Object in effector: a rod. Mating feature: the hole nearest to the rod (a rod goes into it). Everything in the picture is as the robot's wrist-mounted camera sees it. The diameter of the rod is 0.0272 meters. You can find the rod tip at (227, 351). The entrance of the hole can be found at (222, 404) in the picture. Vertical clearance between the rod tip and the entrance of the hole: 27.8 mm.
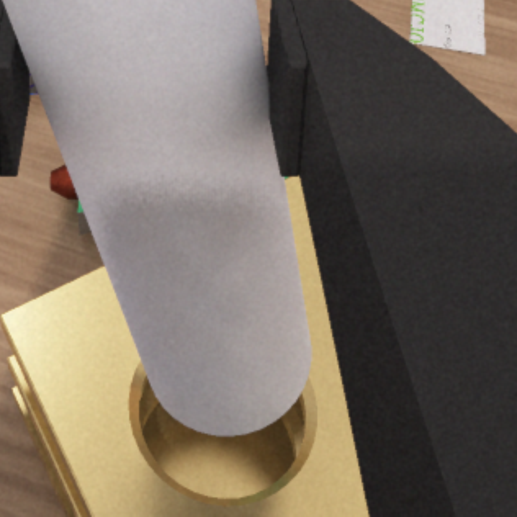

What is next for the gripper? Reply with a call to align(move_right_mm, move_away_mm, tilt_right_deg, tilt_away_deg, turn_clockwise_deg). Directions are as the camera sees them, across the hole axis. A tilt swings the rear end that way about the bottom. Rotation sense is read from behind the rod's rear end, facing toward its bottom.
align(0.3, 3.5, 11, 1, 0)

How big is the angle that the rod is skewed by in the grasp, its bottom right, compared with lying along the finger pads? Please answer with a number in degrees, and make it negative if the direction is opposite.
10.6
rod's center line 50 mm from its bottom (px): (178, 170)
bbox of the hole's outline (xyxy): [139, 325, 307, 493]
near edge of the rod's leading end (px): (217, 435)
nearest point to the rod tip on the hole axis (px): (231, 331)
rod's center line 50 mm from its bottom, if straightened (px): (249, 171)
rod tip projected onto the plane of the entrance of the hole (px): (218, 423)
